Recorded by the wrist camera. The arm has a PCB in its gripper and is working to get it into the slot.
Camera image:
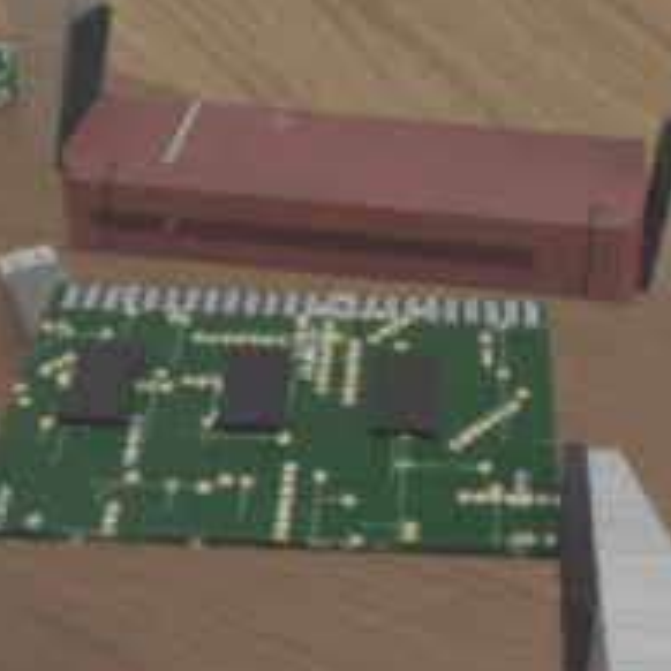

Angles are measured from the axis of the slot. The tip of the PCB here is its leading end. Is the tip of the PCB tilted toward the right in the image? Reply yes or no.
no
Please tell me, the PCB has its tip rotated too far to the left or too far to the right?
Too far to the left.
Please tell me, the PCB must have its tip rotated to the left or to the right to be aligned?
To the right.
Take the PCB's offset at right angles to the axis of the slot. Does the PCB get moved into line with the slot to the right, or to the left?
left
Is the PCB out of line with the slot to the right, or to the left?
right
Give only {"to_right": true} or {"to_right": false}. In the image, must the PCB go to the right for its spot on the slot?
{"to_right": false}
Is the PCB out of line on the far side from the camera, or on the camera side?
On the camera side, 5.2 mm.
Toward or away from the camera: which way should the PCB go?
Away from the camera
